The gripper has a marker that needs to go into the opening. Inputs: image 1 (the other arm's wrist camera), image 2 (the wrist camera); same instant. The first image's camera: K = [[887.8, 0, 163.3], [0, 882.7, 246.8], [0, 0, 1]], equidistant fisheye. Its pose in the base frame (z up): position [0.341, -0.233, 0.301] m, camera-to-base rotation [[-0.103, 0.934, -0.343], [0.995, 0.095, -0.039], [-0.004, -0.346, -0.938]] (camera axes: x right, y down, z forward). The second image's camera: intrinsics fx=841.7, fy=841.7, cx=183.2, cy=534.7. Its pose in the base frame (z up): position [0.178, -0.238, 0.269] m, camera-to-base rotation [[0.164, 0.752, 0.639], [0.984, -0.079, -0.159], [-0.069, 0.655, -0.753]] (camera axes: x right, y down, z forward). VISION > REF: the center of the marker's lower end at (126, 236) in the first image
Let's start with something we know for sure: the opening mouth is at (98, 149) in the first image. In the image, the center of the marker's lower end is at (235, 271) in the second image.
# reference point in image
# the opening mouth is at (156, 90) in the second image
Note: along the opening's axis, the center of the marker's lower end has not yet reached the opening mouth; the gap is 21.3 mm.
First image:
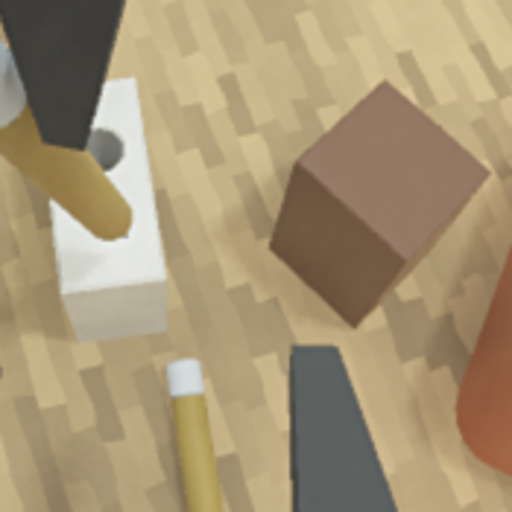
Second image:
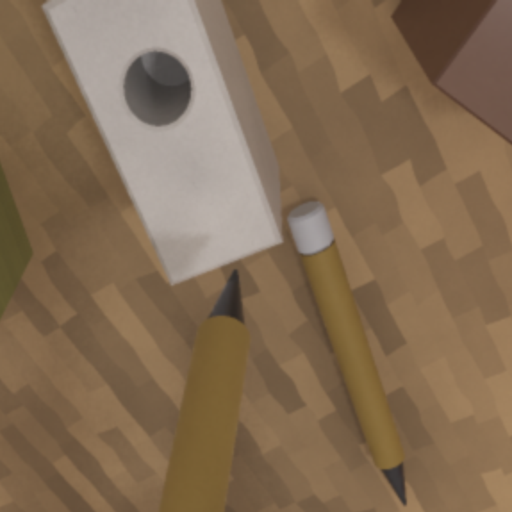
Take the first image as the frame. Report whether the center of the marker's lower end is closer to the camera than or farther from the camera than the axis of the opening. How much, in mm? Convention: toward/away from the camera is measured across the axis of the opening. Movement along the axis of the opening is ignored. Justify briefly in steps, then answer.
The first image: leading end at (126, 236), opening at (98, 149)
The second image: leading end at (235, 271), opening at (156, 90)
Let g be the gap along the axis, d the offset away from the first image's camera, and s the offset to the right in the first image
s ≈ 4.5 mm
In the first image it looks -24.0 mm out along the axis: 0.45 g + 0.89 d - 0.02 s = -24.0
In the second image it looks 27.1 mm out along the axis: 0.25 g - 0.66 d - 0.71 s = 27.1
Solving: g = 21.5 mm, d = -37.7 mm
=> Closer, 37.7 mm

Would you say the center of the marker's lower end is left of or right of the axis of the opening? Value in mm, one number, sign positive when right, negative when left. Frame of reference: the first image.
4.5

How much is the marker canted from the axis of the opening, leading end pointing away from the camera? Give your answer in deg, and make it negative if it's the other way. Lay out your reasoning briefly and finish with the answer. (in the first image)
Leading end at (126, 236)
50 mm back along its center line: (85, 192)
If it were straight, that would be at (116, 152)
The difference has a component of 32.3 px closer to the camera
At about 4.23 px/mm, that's 32.3 / 4.23 = 7.6 mm
Its tail end leans asin(7.6 / 50) = 9° that way, so its leading end points farther from the camera
=> 9

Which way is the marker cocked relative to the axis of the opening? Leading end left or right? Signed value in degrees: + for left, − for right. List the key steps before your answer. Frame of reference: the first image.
Leading end at (126, 236)
50 mm back along its center line: (85, 192)
If it were straight, that would be at (116, 152)
The difference has a component of 36.8 px left
At about 4.71 px/mm, that's 36.8 / 4.71 = 7.8 mm
Its tail end leans asin(7.8 / 50) = 9° that way, so its leading end points right
=> -9
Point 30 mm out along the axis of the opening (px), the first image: (90, 100)
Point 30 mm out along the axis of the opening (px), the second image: (142, 129)
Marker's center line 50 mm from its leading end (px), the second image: (207, 425)
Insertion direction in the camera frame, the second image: [0.07, -0.65, 0.75]
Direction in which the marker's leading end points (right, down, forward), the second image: [0.15, -0.79, 0.60]
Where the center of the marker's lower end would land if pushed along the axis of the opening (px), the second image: (237, 235)
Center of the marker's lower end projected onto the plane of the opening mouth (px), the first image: (129, 262)
